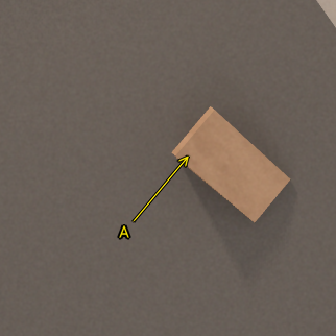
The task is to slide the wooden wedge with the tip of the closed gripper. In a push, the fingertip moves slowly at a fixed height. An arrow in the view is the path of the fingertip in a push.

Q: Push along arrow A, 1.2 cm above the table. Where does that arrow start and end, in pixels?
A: From (133, 221) to (187, 156)

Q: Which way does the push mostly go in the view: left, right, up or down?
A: up

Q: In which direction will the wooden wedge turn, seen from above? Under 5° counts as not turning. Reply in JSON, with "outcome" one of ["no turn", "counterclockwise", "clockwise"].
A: {"outcome": "clockwise"}
